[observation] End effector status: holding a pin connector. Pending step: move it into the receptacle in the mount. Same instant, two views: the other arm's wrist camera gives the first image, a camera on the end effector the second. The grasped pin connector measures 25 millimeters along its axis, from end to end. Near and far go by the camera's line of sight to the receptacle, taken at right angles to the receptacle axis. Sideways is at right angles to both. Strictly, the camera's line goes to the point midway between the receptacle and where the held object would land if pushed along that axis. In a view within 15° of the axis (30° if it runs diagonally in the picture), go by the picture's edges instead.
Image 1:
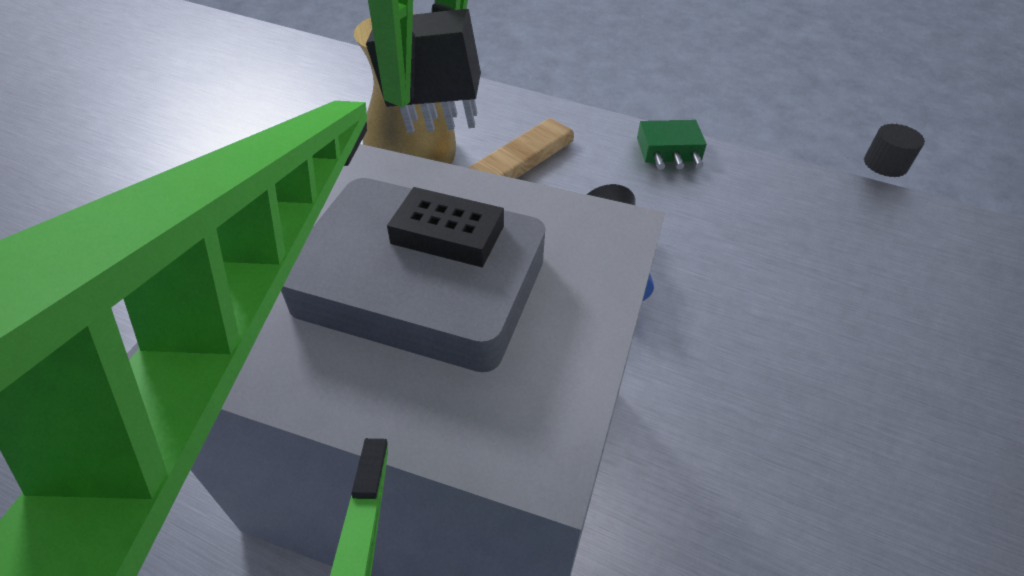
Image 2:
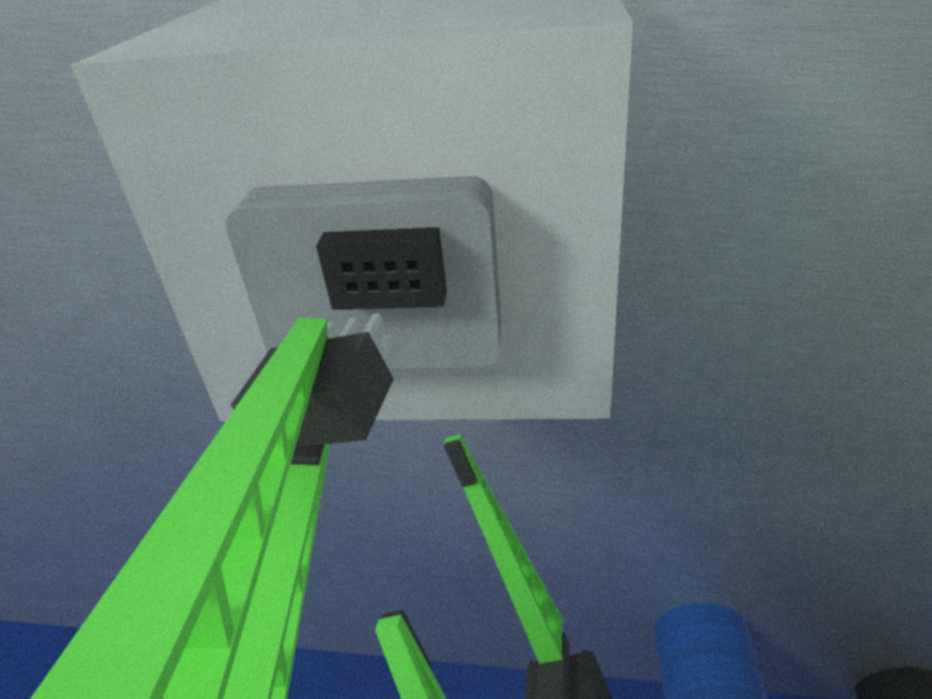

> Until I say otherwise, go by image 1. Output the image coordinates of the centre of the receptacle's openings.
[446, 216]
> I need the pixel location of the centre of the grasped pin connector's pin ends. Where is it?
[442, 122]
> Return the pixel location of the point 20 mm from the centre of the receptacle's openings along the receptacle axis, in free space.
[441, 156]
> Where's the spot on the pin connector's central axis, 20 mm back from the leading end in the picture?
[423, 46]
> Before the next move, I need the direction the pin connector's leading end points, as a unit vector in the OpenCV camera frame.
[0.14, 0.66, 0.74]
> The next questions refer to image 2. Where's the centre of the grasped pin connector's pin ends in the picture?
[349, 333]
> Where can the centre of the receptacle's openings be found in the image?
[381, 277]
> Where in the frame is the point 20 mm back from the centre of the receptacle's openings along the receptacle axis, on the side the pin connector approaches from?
[363, 325]
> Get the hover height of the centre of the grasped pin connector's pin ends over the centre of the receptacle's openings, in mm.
28 mm
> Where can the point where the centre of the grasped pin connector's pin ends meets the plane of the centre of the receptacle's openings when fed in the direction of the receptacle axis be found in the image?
[376, 263]
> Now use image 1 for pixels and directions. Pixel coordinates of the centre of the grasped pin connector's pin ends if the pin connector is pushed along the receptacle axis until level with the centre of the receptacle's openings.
[449, 208]
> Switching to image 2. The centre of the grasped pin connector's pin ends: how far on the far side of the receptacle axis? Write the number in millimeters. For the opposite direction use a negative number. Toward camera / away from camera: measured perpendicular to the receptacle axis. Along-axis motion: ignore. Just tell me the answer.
-3
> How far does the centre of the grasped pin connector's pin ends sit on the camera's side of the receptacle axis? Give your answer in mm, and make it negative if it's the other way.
3
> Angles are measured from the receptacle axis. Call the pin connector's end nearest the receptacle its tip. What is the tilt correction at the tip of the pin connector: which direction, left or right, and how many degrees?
Left, 6°
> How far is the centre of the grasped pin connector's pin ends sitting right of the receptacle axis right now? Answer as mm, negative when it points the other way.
-2
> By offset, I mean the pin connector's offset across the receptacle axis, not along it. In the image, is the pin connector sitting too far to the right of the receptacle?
No
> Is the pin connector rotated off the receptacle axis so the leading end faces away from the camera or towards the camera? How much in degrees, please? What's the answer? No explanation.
towards, 6°
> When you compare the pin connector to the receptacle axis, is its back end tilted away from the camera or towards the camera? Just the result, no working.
away
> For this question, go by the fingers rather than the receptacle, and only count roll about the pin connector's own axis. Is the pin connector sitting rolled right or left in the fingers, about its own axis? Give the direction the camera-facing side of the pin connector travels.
left
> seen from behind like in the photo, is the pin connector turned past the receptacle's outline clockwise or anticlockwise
anticlockwise
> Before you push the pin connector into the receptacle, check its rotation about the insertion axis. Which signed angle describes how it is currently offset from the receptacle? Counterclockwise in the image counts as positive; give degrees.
+15°
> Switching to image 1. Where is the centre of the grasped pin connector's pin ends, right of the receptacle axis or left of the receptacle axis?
right
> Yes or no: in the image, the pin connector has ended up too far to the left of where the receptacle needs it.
No
